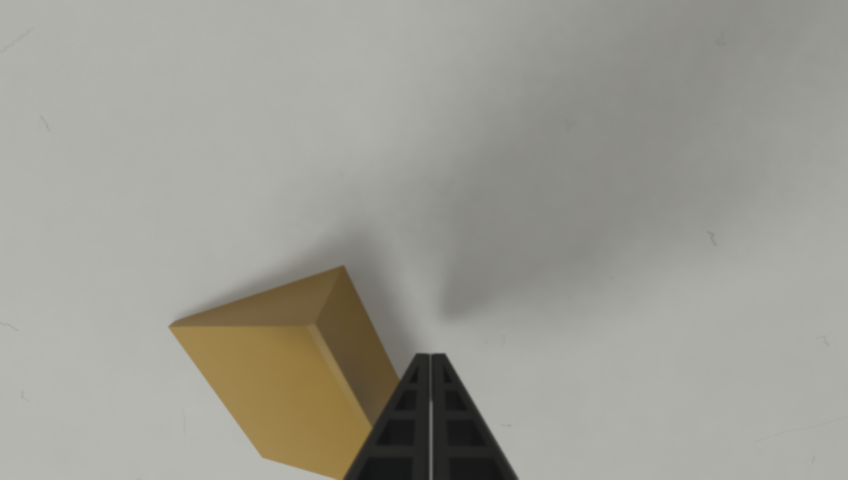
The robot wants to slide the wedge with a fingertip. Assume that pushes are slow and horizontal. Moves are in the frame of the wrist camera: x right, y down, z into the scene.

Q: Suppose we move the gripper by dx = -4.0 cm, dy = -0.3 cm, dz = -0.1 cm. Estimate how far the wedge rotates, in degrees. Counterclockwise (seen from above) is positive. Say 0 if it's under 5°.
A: 33

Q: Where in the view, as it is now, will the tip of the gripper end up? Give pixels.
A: (272, 358)

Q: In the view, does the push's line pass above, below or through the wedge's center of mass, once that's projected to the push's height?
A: Above it
